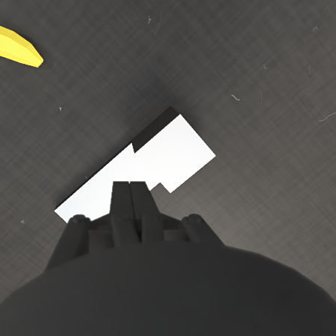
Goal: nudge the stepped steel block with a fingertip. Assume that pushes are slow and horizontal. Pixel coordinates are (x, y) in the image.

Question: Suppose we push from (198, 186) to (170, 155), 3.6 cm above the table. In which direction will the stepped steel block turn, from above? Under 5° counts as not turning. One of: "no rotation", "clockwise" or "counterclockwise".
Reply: counterclockwise
